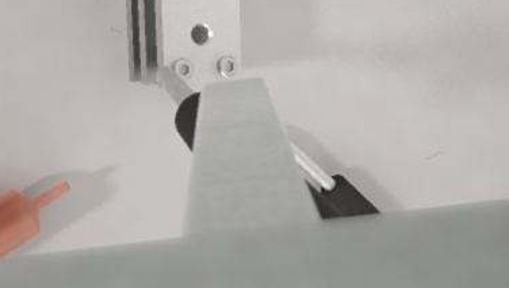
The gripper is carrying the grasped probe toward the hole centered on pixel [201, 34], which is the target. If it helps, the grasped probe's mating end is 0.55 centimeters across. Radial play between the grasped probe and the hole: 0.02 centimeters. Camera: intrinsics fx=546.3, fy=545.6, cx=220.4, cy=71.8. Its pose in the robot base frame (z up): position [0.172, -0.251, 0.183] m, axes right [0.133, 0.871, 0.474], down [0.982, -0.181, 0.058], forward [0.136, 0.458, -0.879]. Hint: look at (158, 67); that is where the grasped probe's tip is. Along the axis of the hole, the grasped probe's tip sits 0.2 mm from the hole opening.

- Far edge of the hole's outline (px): (209, 35)
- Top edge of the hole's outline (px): (201, 24)
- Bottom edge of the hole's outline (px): (200, 44)
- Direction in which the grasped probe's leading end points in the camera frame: [-0.34, -0.29, 0.89]
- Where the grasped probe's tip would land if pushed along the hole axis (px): (158, 67)
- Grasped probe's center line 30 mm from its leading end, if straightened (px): (204, 73)
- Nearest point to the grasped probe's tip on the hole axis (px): (201, 34)
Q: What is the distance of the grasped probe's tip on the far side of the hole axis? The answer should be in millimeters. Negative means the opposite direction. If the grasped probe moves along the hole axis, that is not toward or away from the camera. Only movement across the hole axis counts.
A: -13.5
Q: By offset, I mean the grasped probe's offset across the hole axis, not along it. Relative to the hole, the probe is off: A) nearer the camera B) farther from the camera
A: A
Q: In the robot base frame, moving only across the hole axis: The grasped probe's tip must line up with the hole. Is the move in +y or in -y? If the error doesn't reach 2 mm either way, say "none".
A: +y
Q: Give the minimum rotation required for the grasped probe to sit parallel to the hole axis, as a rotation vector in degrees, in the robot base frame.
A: [-9, -12, 0]
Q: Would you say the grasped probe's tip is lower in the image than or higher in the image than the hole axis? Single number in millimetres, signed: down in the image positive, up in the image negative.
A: 10.5
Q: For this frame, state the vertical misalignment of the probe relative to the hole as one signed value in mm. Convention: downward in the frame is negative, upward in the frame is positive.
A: -10.5 mm
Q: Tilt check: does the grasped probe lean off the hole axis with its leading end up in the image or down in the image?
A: Up
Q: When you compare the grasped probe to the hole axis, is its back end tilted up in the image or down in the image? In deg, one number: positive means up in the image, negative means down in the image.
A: -14
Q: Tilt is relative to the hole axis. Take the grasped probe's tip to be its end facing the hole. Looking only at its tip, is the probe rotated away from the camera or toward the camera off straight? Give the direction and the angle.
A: Away from the camera, 7°
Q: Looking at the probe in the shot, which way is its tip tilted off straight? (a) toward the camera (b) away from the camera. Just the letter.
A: b
